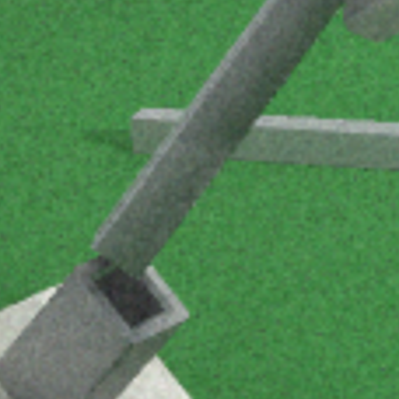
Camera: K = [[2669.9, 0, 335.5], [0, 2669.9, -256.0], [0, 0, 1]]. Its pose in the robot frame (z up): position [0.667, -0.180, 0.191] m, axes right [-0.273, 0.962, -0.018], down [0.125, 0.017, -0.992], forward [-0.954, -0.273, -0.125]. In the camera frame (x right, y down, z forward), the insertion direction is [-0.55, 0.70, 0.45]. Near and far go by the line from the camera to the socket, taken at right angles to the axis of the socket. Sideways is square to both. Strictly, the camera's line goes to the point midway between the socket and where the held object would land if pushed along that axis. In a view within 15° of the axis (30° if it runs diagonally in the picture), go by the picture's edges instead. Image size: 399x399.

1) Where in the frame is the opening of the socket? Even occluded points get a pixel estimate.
[132, 292]
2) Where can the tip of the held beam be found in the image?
[117, 255]
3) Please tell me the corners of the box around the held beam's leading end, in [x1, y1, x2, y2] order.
[90, 230, 143, 281]
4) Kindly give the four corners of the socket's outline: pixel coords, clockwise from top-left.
[95, 277], [131, 260], [169, 307], [132, 325]
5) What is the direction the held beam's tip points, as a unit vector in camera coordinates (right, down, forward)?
[-0.59, 0.80, 0.10]
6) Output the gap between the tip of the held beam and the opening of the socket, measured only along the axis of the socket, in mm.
2.0
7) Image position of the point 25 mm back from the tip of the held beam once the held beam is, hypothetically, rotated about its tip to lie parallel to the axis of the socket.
[194, 164]
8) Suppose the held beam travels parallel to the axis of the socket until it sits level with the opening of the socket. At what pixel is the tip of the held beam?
[111, 262]
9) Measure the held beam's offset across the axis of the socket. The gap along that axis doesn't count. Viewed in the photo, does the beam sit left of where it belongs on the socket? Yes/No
Yes
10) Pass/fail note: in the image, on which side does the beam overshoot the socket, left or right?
Left
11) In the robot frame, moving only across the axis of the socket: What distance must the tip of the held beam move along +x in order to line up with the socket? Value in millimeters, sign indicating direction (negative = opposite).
1.9
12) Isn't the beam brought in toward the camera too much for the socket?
No
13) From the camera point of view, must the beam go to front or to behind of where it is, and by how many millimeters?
To front, 2.3 mm
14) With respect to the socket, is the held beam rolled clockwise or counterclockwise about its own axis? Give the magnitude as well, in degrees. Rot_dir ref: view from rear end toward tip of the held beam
25° counterclockwise
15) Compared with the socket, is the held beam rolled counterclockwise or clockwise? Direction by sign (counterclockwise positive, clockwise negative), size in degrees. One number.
25
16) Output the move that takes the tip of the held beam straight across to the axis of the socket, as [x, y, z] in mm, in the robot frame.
[1.9, 4.4, -4.3]
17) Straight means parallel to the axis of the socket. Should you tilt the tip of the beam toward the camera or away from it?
away
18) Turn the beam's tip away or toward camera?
away
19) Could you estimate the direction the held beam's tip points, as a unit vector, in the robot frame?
[0.17, -0.58, -0.80]
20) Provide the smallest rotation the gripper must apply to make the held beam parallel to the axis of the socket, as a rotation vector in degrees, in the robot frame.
[-5, 16, -13]
